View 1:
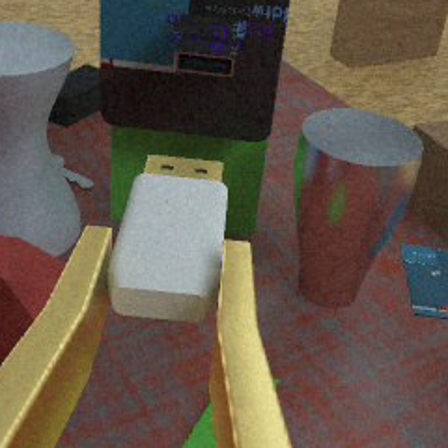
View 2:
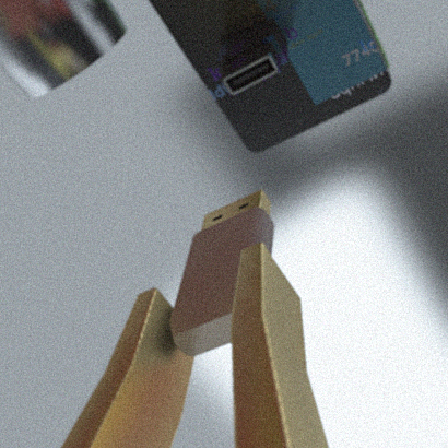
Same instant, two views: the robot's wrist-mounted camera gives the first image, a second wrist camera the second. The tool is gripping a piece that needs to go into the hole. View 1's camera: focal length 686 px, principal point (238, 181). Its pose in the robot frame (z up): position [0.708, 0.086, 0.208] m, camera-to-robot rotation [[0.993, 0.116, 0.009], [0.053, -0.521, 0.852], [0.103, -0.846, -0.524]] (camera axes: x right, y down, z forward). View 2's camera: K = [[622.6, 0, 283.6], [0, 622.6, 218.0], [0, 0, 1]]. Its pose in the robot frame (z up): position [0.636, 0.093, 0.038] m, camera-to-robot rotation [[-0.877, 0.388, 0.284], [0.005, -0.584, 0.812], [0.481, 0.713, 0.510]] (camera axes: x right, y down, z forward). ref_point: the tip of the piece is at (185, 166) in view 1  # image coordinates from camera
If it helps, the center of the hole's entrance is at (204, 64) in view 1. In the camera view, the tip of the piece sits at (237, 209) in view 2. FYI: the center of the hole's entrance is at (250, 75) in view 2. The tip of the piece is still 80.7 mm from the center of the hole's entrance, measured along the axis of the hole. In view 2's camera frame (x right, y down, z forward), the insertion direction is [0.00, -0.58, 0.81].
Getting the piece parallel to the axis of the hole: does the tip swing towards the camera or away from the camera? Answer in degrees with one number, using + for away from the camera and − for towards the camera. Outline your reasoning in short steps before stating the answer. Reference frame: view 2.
If it were straight, the piece would be seen about 35° from end-on
It's seen about 34° from end-on
Its rear end leans 35 - 34 = 1° towards the camera, so its tip points away from the camera
Answer: -1
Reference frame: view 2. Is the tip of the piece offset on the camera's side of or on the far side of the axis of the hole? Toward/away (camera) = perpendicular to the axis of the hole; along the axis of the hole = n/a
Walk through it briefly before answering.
View 2: tip at (237, 209), hole at (250, 75)
View 1: tip at (185, 166), hole at (204, 64)
Let g be the gap along the axis, d the offset away from view 2's camera, and s the offset to the right in view 2
s ≈ 1.0 mm
In view 2 it looks 36.6 mm out along the axis: 0.39 g + 0.92 d = 36.6
In view 1 it looks 26.0 mm out along the axis: 0.38 g - 0.82 d - 0.43 s = 26.0
Solving: g = 81.2 mm, d = 5.4 mm
Answer: far side
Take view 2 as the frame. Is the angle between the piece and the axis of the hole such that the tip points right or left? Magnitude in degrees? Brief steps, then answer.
Tip at (237, 209)
30 mm back along its center line: (224, 277)
If it were straight, that would be at (229, 280)
The difference has a component of 4.9 px left
At about 4.18 px/mm, that's 4.9 / 4.18 = 1.2 mm
Its rear end leans asin(1.2 / 30) = 2° that way, so its tip points right
Answer: 2 deg right
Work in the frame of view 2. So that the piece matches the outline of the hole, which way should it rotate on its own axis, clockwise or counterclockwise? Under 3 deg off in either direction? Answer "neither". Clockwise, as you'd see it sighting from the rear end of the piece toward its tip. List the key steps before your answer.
Across its tip, its midline runs from (209, 221) to (266, 196)
Matched to the hole, that would run from (209, 221) to (266, 196)
So it's rolled about 0°
Answer: neither
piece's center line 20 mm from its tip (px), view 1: (176, 214)
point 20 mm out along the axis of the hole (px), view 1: (198, 86)
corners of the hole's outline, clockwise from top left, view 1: (178, 53), (232, 59), (230, 75), (177, 68)
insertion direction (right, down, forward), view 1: [0.05, -0.52, 0.85]
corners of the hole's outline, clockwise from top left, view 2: (224, 80), (268, 57), (276, 70), (232, 93)
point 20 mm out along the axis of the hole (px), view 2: (247, 98)
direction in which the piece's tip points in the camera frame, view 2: [0.04, -0.56, 0.83]
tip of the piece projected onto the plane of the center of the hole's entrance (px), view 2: (251, 89)
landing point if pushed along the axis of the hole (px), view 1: (212, 51)
